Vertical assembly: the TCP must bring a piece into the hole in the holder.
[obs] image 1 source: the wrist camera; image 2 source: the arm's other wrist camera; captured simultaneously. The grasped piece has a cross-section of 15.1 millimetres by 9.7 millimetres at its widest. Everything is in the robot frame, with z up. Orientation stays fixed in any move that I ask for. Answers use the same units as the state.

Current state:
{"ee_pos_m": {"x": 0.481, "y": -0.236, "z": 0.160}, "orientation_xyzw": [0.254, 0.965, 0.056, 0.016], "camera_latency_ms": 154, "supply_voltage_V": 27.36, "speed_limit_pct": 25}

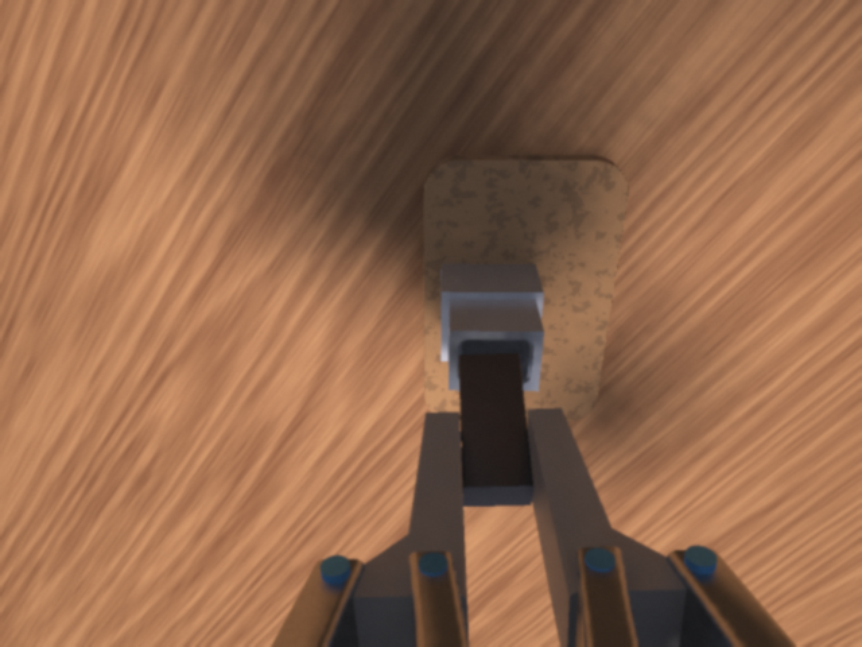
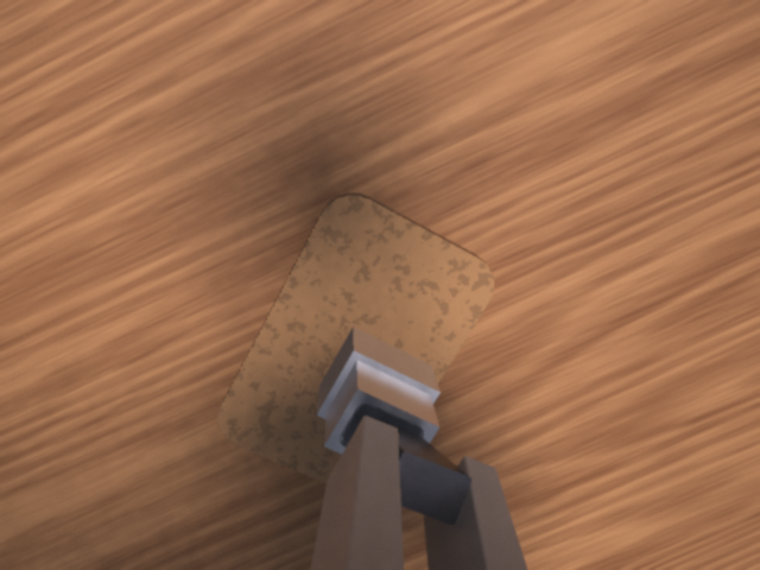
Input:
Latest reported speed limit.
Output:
25%
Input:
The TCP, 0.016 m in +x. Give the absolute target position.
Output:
{"x": 0.497, "y": -0.236, "z": 0.160}
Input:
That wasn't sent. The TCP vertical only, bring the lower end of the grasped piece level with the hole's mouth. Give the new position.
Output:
{"x": 0.481, "y": -0.236, "z": 0.158}
